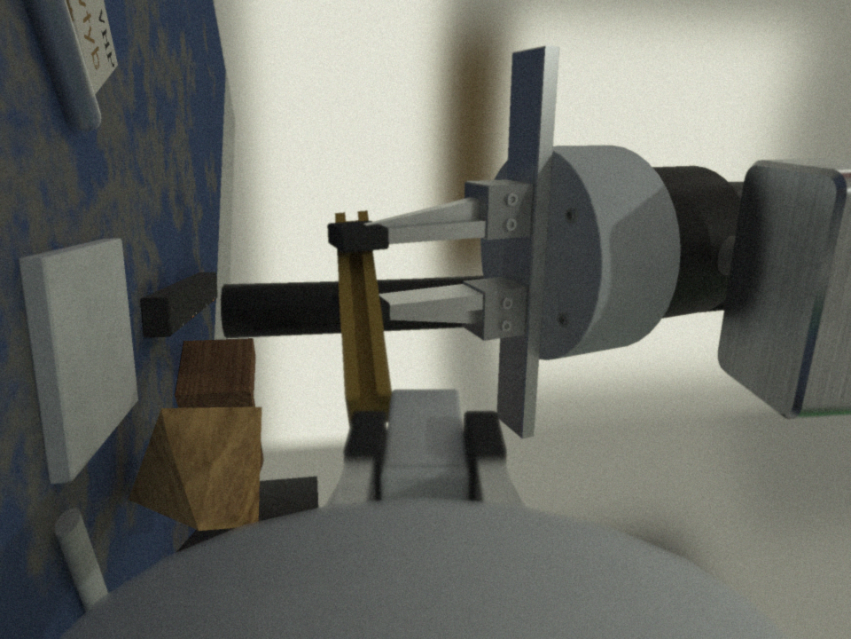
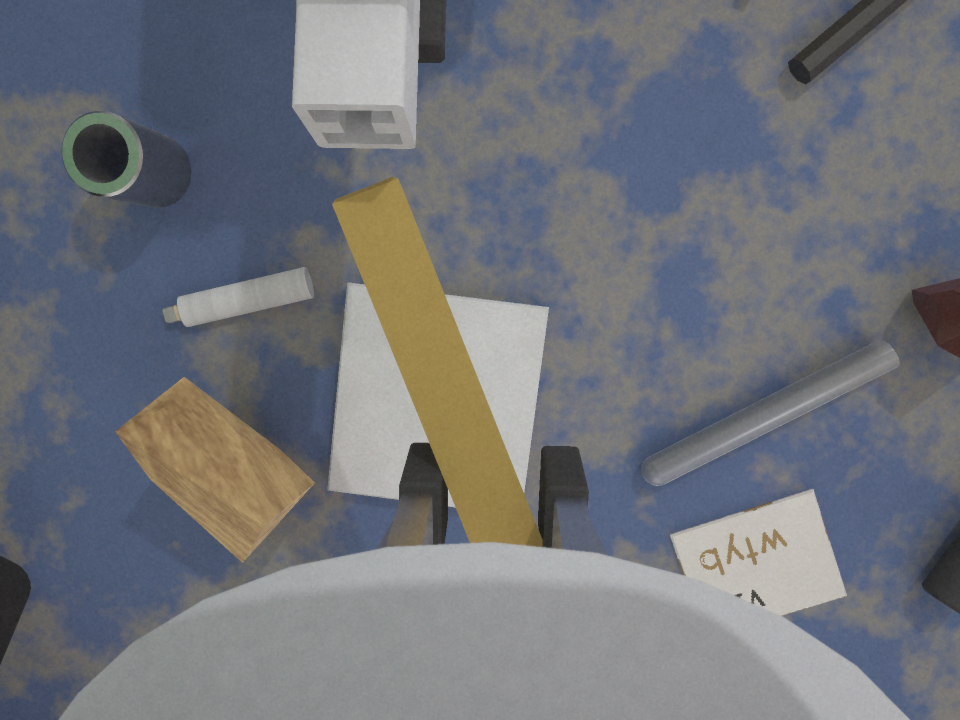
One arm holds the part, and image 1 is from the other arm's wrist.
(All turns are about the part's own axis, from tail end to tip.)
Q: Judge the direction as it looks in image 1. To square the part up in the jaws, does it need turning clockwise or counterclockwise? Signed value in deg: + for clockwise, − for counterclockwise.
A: 4
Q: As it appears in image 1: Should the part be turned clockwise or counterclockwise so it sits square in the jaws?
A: Clockwise
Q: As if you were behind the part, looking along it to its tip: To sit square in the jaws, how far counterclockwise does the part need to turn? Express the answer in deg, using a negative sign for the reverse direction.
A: 4
